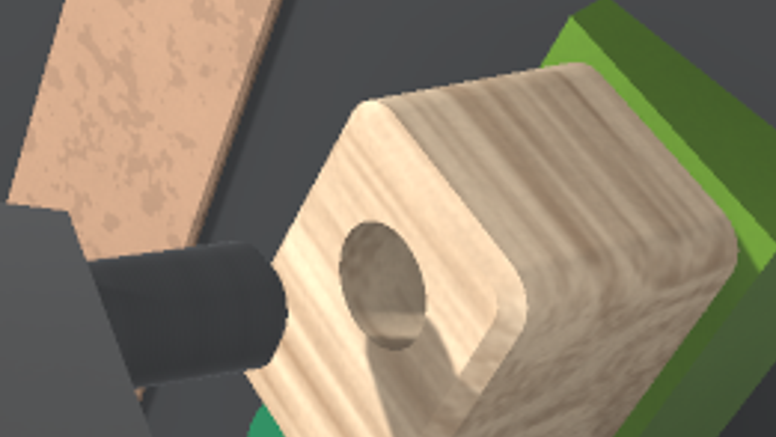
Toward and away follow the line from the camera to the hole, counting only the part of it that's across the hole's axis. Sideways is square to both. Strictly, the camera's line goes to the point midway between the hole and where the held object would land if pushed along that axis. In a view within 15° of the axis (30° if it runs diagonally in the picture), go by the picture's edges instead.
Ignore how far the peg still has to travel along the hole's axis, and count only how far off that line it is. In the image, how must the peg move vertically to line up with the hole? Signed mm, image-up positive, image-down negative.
-1 mm
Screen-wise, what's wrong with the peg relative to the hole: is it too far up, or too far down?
It's too far up on the screen.
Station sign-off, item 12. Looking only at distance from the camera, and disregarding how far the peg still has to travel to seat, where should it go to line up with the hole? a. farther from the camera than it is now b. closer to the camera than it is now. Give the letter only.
b
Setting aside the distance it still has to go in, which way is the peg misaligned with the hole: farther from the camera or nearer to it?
Farther
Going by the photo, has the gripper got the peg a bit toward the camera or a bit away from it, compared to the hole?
A bit away from the camera, 1 mm.
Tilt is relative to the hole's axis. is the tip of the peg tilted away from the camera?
no
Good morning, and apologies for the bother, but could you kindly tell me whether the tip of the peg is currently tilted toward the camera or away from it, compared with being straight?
Toward
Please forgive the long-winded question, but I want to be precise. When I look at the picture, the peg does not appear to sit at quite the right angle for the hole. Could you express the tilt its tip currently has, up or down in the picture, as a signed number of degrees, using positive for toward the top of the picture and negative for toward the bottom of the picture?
-4.4°
